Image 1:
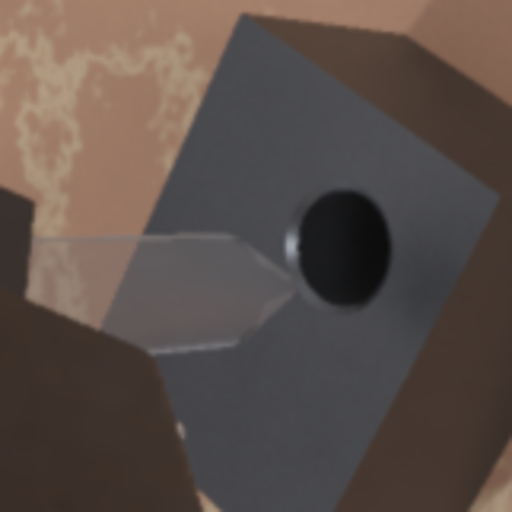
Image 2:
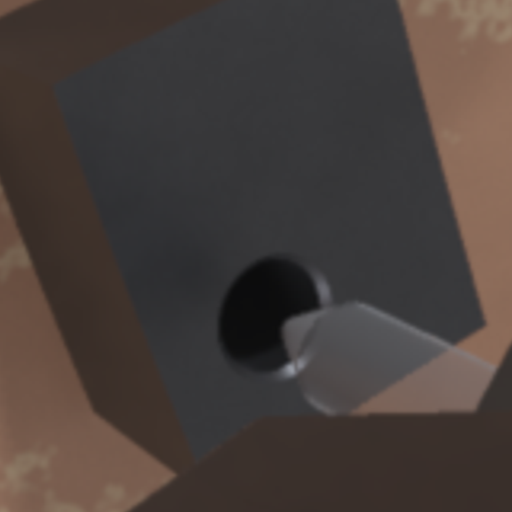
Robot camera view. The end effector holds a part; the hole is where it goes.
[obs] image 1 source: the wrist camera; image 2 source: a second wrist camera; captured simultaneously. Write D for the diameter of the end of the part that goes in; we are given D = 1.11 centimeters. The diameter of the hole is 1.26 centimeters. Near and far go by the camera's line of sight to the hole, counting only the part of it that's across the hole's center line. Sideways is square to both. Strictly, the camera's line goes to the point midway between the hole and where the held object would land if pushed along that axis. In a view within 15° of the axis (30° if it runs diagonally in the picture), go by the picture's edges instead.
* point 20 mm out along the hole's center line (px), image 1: x=214, y=252
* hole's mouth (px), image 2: x=275, y=318
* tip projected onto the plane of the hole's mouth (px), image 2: x=248, y=306

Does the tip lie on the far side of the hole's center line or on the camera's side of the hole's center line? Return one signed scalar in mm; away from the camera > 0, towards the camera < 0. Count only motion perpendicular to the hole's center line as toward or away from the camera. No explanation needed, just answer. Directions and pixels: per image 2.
-4
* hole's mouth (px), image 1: x=337, y=248
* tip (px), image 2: x=294, y=330
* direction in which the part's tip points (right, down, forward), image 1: [0.68, -0.01, 0.73]
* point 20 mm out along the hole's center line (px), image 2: x=374, y=371
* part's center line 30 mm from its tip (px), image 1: x=72, y=299
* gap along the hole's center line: 10 mm
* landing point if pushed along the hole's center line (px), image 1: x=342, y=282
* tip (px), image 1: x=284, y=286
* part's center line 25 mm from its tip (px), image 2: x=432, y=404
